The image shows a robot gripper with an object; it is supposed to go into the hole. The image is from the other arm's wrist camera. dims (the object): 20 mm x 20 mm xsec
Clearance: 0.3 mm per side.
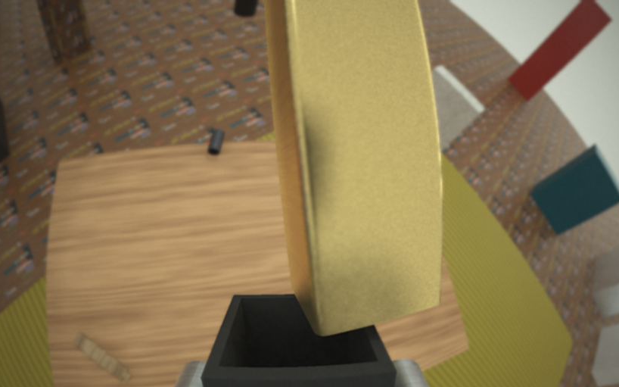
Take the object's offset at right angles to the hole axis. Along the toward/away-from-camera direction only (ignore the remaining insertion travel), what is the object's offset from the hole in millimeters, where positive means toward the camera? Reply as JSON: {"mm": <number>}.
{"mm": -5}

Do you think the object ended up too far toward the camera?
No

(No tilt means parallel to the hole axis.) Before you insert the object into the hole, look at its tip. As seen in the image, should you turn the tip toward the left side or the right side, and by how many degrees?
The left side, 5 degrees

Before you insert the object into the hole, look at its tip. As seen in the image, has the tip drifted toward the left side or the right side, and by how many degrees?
The right side, 5 degrees

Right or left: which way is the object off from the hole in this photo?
It's off to the right.

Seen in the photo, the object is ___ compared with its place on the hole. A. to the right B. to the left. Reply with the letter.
A

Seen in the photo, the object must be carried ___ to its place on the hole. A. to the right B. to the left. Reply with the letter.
B

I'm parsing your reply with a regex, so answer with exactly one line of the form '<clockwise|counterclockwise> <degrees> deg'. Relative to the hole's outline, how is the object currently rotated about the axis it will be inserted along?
counterclockwise 10 deg

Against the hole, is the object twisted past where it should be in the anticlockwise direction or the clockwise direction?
anticlockwise
